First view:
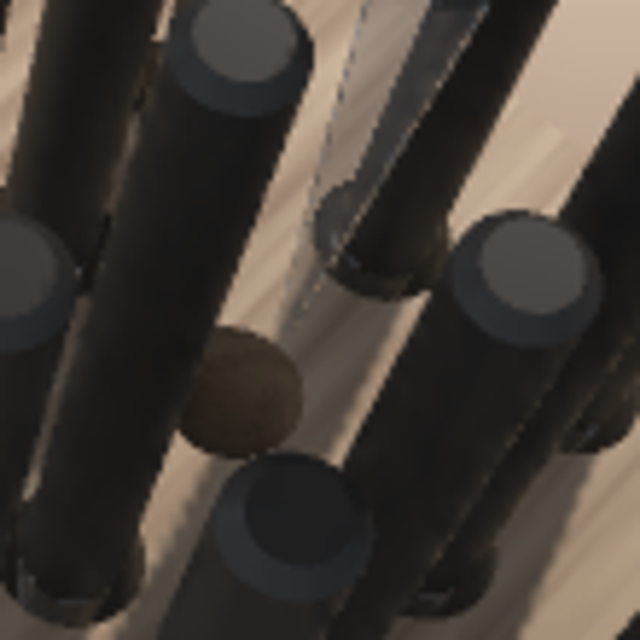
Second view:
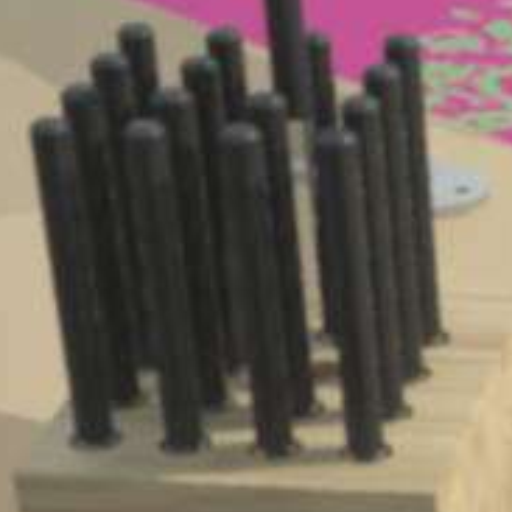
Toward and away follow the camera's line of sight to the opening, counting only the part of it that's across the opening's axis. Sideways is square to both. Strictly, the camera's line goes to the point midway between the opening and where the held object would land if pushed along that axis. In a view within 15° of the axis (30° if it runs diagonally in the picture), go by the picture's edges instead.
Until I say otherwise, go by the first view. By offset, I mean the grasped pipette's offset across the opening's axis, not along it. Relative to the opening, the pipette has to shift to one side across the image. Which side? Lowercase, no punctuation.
left
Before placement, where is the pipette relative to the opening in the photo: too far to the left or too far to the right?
It's too far to the right.
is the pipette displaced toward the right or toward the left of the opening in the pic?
toward the right
